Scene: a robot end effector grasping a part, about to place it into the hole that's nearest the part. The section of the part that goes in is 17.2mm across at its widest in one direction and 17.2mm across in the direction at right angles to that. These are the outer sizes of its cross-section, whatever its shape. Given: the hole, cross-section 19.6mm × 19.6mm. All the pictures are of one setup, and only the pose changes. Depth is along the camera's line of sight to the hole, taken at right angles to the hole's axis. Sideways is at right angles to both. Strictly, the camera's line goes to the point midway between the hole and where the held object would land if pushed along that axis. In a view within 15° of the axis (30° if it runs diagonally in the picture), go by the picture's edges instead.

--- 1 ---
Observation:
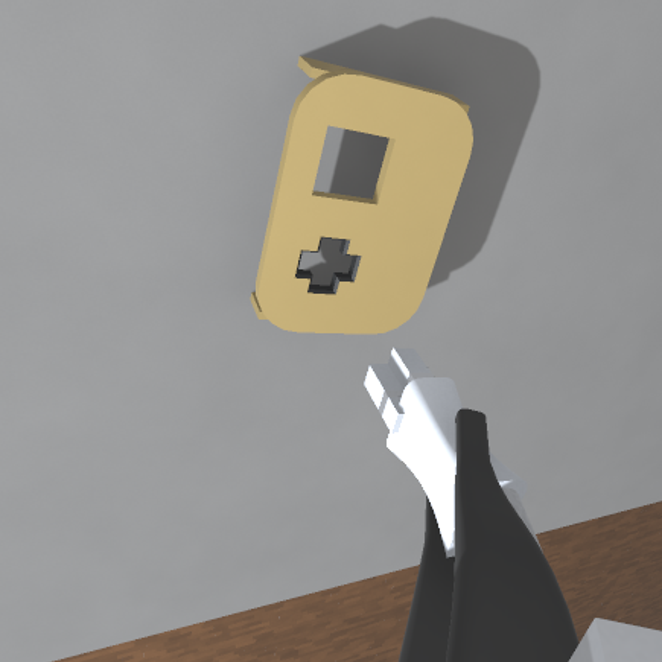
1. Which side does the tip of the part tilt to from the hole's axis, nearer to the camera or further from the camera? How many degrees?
0°
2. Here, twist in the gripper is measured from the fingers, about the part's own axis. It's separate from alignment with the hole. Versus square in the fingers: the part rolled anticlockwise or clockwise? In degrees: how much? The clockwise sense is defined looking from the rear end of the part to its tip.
0°
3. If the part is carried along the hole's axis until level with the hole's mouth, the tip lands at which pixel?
(328, 266)

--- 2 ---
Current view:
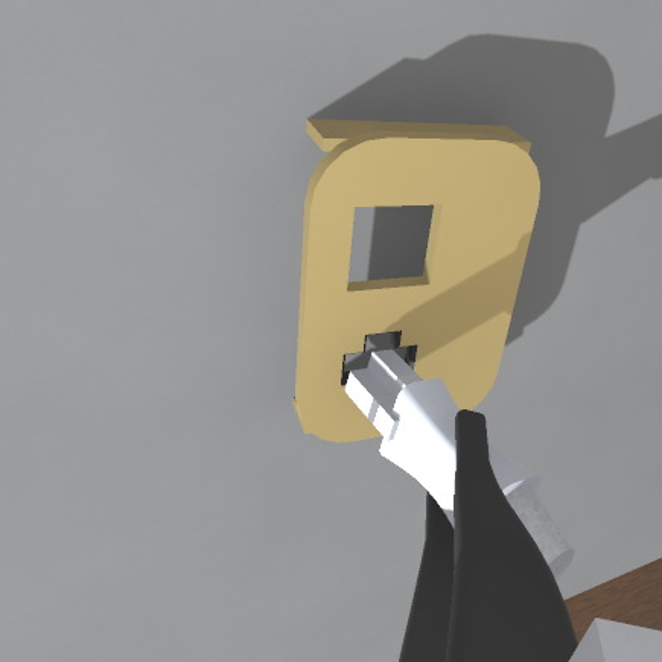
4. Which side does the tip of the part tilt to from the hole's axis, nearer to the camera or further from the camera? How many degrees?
nearer, 8°
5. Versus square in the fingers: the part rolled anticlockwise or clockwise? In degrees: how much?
0°
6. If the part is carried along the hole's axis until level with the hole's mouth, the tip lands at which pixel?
(367, 365)
